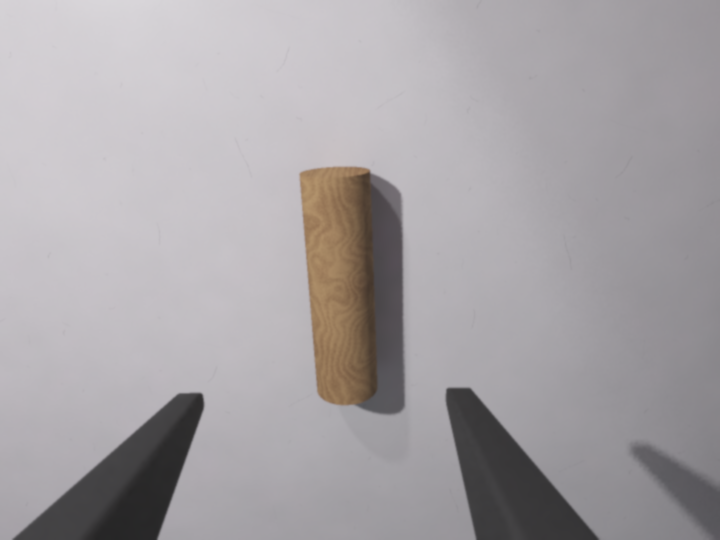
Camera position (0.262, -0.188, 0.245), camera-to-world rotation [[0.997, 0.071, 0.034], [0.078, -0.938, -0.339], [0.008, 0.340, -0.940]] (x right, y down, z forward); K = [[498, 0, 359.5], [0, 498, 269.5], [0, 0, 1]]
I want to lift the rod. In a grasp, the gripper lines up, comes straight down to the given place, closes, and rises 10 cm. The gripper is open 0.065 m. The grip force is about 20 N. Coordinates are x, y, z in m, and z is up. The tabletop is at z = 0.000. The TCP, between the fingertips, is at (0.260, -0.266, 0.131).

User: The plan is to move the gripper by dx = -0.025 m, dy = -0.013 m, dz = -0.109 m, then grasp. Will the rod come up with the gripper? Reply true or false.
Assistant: false

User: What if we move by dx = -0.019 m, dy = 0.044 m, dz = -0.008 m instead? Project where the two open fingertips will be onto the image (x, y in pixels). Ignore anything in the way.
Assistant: (132, 230) and (390, 225)

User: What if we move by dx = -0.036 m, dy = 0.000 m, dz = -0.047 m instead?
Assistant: (139, 315) and (322, 312)
